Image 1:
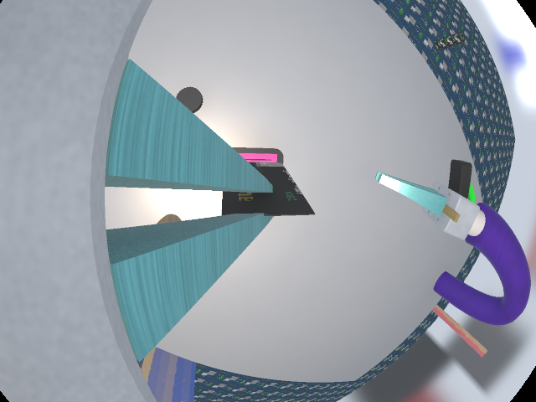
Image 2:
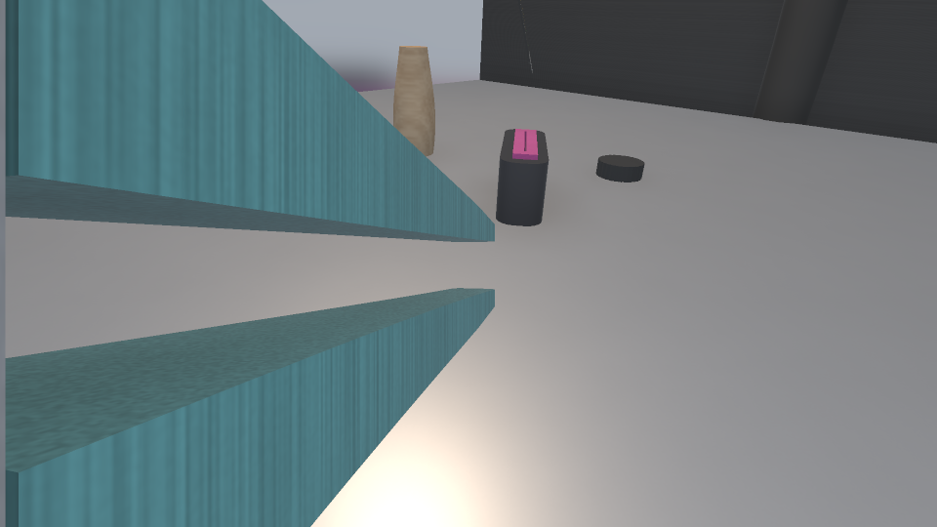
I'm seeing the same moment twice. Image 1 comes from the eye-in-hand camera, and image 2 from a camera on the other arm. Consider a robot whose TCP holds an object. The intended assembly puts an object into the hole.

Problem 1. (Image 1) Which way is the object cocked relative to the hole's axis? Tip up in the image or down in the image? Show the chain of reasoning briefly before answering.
Tip at (253, 162)
50 mm back along its center line: (261, 186)
If it were straight, that would be at (261, 167)
The difference has a component of 19.0 px down in the image
At about 1.42 px/mm, that's 19.0 / 1.42 = 13.4 mm
Its back end leans asin(13.4 / 50) = 16° that way, so its tip points up in the image
=> up
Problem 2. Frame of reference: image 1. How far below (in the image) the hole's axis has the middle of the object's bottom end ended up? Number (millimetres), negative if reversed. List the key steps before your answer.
Tip at (253, 162), hole at (247, 159)
Gap along the axis ≈ 40.9 mm
Pushed straight in, it lands at (249, 159)
Its miss has a component of 0.1 px down in the image
Scale that way ≈ 0.88 px/mm
Offset = 0.1 / 0.88 = 0.1 mm
=> 0.1
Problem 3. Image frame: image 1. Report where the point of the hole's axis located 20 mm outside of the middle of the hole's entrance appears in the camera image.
(249, 160)
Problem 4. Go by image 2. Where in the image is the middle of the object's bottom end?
(531, 70)
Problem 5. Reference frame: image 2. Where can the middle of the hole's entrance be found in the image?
(525, 140)
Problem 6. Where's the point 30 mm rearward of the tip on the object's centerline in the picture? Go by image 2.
(522, 14)
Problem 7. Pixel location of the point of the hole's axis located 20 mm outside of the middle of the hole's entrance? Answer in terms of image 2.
(528, 107)
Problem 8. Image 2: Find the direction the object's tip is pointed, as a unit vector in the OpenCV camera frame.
[0.24, 0.88, 0.41]
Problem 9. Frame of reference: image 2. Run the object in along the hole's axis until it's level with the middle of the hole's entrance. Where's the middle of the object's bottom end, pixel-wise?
(525, 141)
